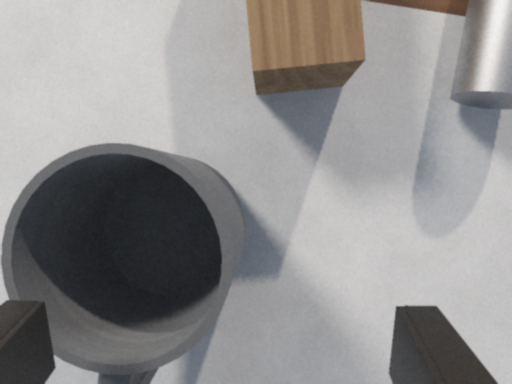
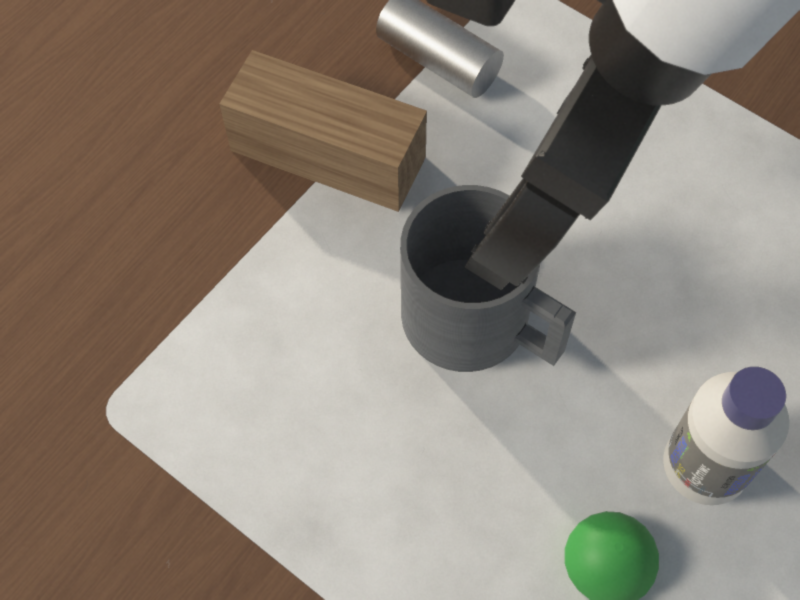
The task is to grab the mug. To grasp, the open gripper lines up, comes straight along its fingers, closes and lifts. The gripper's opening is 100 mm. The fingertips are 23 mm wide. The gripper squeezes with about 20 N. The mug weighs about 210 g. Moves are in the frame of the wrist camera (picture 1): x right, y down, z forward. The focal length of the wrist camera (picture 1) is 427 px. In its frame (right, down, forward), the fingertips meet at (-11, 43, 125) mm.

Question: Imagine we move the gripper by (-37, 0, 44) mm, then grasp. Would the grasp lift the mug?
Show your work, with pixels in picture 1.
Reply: Open fingertips: (11, 297) and (262, 300)
Their height above the table: 63 mm
Way in: clear.
The fingers overlap it by 28 mm from their tips.
Width at the pads: 74 mm
Once gripped, the pads press on it about 5° from head-on.
Weight: about 210 g
Center of mass: (153, 251)
The pads can hold that.
Answer: Yes.

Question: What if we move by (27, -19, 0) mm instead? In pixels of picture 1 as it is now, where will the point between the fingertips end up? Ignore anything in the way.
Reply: (311, 271)

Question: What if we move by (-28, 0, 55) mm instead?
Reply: (164, 293)

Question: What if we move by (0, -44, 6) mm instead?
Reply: (221, 185)

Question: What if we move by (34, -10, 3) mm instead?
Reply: (332, 300)

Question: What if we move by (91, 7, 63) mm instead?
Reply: (438, 304)

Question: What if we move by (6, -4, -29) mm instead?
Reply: (236, 362)

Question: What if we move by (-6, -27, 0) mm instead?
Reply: (197, 245)

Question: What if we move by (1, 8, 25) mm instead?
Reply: (229, 334)
